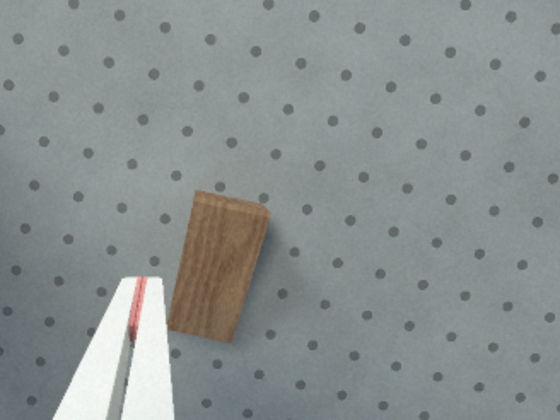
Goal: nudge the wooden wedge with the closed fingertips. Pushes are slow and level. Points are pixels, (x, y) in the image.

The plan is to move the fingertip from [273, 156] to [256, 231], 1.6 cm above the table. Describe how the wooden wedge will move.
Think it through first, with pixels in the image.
In the image, it goes mostly down.
The center of mass is at [218, 252]. Projected to the push's height, it's at [219, 256].
The push's line passes right of the center of mass.
Pushing down, right of the center of mass, turns it clockwise.
Answer: It slides, and turns clockwise by about 10° (seen from above).
